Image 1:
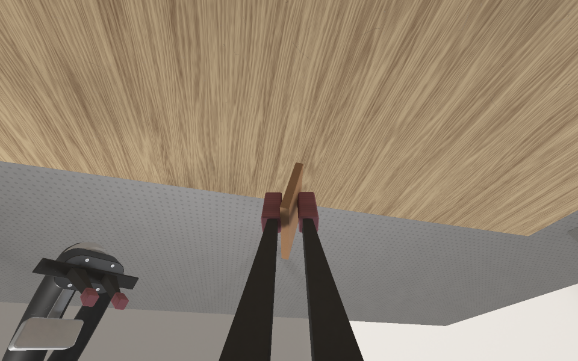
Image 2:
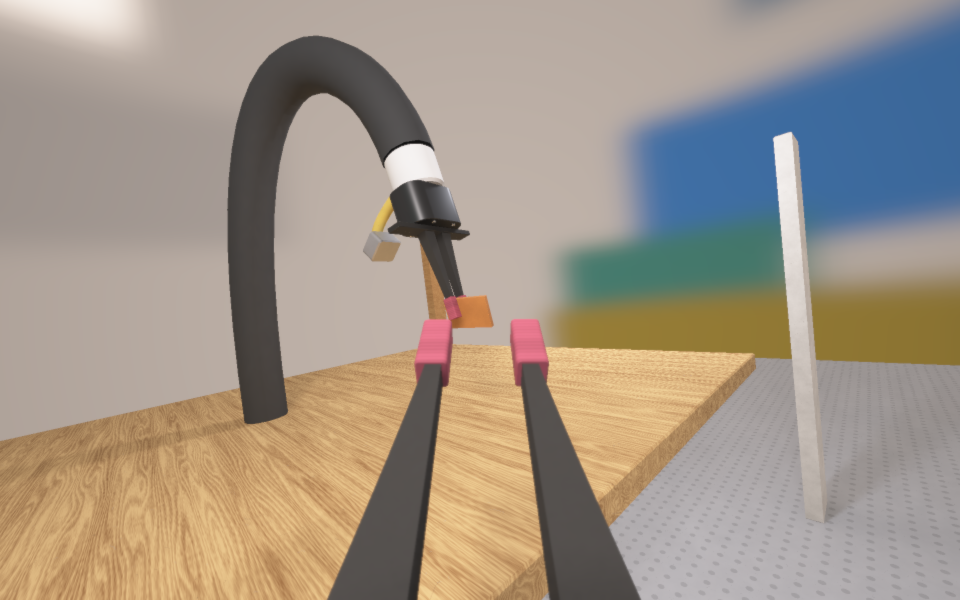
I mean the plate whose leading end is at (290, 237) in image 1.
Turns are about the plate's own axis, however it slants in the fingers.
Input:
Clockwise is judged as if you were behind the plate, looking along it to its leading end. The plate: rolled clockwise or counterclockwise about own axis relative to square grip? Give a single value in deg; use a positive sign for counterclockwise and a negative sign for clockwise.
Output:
-14
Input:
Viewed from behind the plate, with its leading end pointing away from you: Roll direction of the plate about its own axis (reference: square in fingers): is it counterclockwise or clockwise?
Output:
Clockwise
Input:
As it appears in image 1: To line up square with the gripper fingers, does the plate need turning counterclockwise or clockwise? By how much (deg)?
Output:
Counterclockwise, 14 degrees
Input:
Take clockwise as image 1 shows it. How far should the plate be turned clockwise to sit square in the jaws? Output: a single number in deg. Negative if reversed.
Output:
-14
